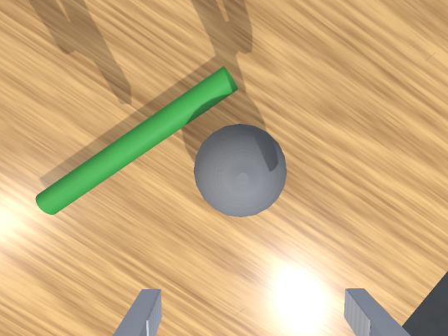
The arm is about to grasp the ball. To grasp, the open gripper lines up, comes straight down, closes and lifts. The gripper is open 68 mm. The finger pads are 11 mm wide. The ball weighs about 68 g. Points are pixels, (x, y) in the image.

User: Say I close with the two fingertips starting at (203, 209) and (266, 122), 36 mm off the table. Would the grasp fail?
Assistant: No.
